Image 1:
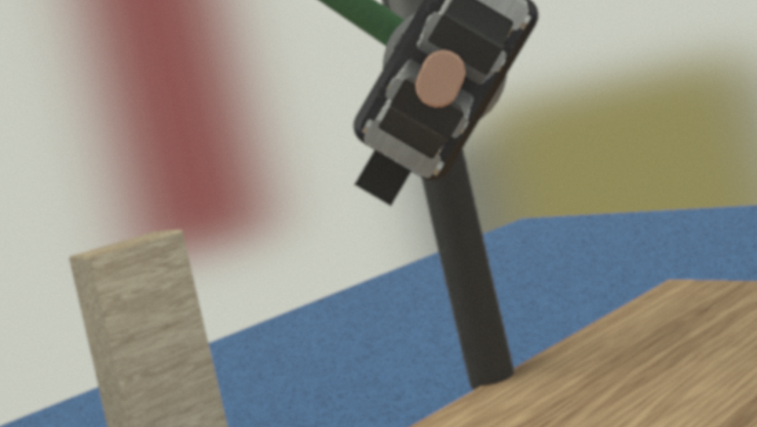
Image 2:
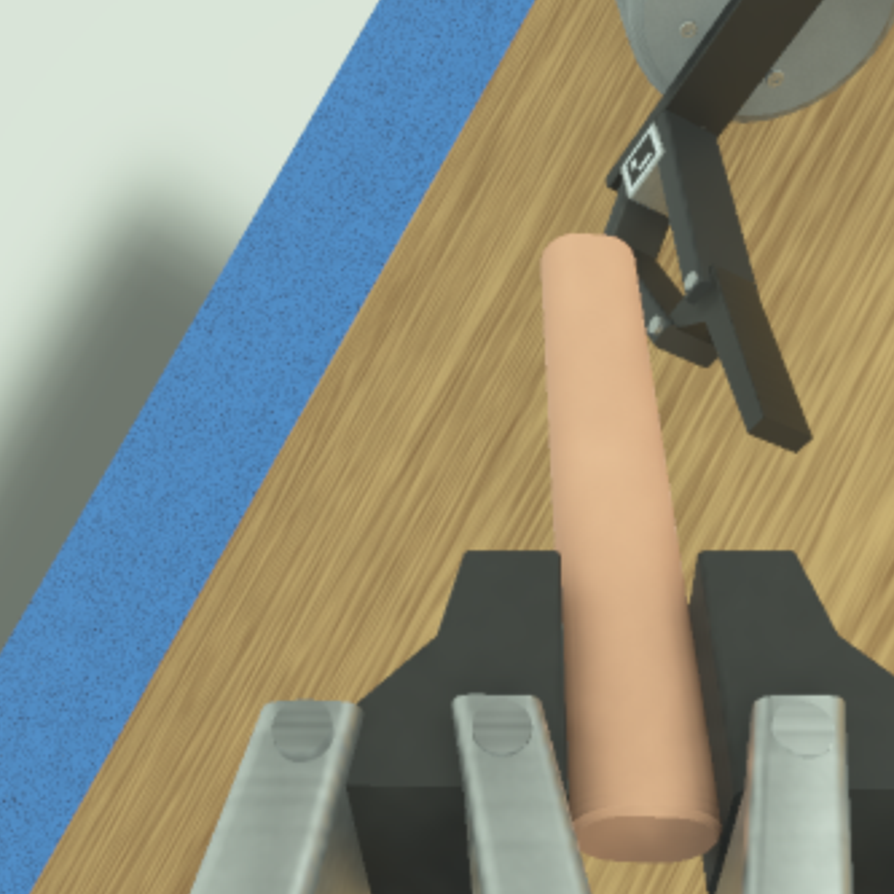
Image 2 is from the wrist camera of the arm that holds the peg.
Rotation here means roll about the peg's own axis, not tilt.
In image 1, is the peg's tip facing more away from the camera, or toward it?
toward

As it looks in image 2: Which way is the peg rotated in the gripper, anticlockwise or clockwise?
clockwise

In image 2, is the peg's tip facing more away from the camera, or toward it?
away

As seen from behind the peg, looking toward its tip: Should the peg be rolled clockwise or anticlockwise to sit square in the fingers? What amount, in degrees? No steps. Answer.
anticlockwise, 7°

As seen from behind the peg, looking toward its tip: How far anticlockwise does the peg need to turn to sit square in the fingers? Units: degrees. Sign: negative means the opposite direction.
7

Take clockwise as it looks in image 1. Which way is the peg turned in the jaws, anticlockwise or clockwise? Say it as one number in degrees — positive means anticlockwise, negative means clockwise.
7
